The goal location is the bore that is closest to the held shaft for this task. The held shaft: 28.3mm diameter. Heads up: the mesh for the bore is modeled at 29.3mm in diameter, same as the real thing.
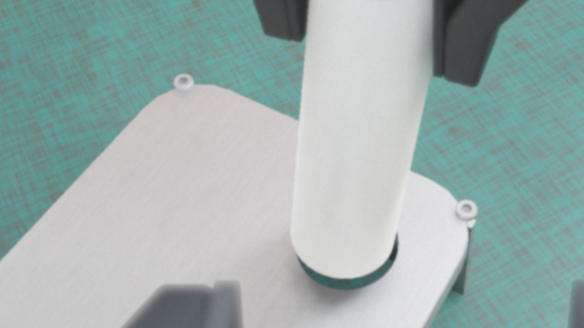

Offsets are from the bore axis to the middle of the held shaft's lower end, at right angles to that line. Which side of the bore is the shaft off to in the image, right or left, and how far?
Left, 1.1 mm
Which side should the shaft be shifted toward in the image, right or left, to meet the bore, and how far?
Right, 1.1 mm
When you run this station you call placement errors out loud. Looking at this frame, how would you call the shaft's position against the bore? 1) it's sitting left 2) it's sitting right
1
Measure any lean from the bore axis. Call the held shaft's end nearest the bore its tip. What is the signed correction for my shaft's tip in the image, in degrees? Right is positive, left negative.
7°
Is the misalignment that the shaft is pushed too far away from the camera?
No
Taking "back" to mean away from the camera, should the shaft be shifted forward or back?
back
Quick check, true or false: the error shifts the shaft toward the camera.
True
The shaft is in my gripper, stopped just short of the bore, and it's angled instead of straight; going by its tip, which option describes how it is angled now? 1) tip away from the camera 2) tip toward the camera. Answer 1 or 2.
2
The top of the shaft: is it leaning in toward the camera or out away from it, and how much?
Out away from the camera, 2 degrees
